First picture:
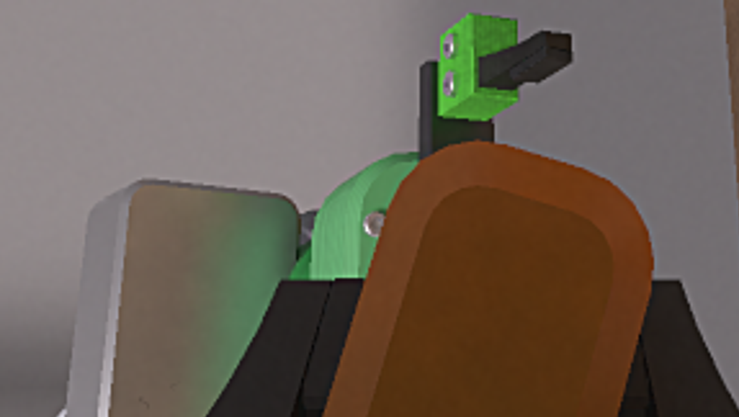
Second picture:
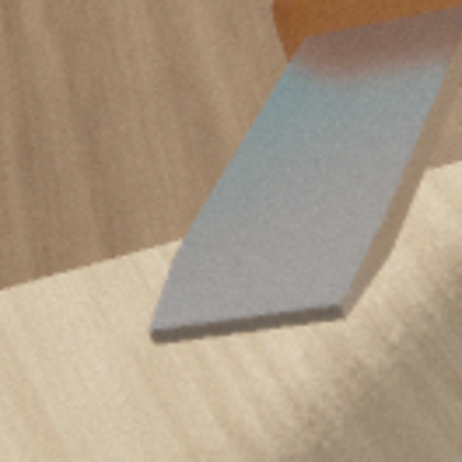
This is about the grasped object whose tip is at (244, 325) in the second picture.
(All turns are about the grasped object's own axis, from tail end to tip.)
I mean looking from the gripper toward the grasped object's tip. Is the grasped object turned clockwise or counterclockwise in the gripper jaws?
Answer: Clockwise
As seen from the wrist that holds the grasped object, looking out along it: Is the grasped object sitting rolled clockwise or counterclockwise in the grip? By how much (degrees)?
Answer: 17 deg clockwise
